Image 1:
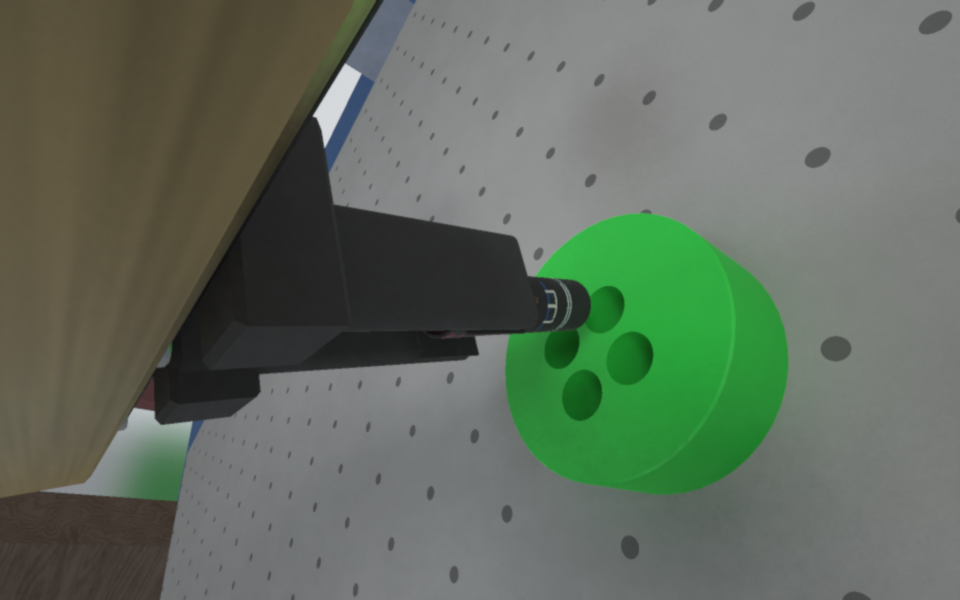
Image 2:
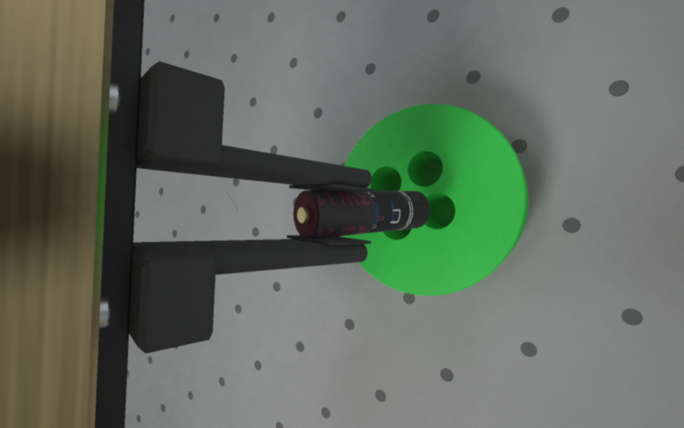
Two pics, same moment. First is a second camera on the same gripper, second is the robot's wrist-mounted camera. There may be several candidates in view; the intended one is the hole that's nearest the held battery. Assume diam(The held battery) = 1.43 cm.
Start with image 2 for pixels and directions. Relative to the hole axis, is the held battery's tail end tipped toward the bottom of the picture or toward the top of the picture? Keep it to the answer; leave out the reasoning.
Down
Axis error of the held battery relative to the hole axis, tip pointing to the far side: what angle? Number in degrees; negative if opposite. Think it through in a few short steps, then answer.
If it were straight, the held battery would be seen about 18° from end-on
It's seen about 39° from end-on
Its tail end leans 39 - 18 = 21° to the far side, so its tip points to the near side
=> -21
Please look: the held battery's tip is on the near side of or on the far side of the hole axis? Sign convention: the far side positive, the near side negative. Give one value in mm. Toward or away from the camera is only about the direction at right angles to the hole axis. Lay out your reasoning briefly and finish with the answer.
Image 2: tip at (415, 209), hole at (436, 211)
Image 1: tip at (569, 304), hole at (603, 309)
Let g be the gap along the axis, d the offset away from image 2's camera, and s the offset downward in image 2
s ≈ 0.2 mm
In image 2 it looks 7.9 mm out along the axis: 0.25 g + 0.97 d = 7.9
In image 1 it looks 8.9 mm out along the axis: 0.68 g - 0.46 d - 0.56 s = 8.9
Solving: g = 16.0 mm, d = 4.0 mm
=> +4.0
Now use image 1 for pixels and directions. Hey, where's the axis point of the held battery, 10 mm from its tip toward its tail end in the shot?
(548, 304)
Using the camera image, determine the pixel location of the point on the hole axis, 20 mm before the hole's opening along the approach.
(557, 287)
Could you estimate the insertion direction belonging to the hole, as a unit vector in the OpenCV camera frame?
[0.78, 0.31, 0.55]
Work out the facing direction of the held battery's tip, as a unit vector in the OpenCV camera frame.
[0.68, 0.01, 0.73]
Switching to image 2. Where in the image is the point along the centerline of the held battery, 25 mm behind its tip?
(367, 211)
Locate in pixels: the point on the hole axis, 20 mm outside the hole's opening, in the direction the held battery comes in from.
(422, 209)
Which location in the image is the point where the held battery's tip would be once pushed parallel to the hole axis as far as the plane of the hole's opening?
(427, 210)
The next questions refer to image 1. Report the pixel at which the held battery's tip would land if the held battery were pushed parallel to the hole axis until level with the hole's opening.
(605, 321)
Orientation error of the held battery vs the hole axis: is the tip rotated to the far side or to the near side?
Far side
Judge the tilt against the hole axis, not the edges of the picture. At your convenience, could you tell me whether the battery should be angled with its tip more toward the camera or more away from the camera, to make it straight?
Toward
